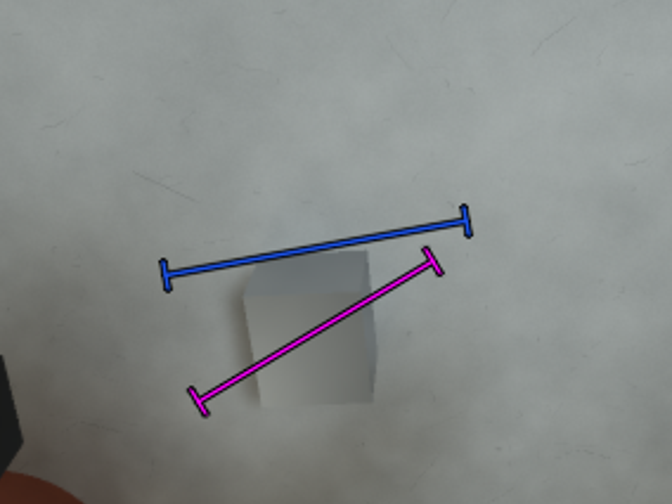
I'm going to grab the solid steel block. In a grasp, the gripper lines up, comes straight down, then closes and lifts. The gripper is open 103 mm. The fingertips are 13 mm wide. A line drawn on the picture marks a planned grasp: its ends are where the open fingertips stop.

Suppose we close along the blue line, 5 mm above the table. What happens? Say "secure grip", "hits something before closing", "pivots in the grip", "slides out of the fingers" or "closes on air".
slides out of the fingers
